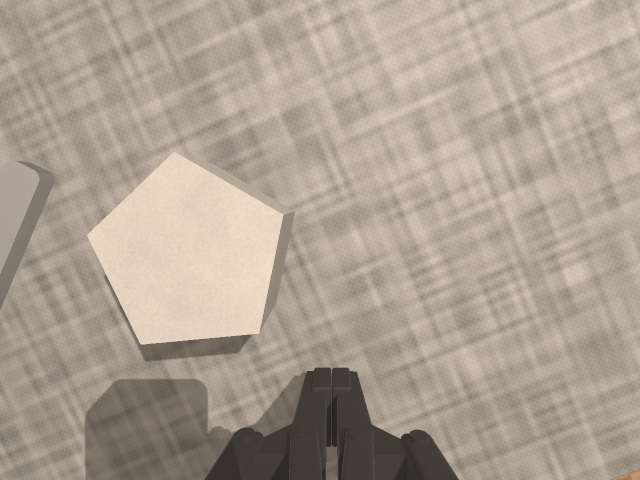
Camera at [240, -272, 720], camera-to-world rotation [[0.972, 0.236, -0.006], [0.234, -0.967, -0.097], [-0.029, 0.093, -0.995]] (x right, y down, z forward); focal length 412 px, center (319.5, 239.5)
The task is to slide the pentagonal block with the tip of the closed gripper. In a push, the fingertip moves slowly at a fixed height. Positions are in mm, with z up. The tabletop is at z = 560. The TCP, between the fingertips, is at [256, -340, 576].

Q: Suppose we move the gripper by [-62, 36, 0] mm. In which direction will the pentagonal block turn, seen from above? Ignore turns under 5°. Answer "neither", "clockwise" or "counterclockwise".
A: clockwise

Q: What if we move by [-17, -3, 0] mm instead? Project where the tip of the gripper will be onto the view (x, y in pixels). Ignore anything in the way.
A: [285, 390]
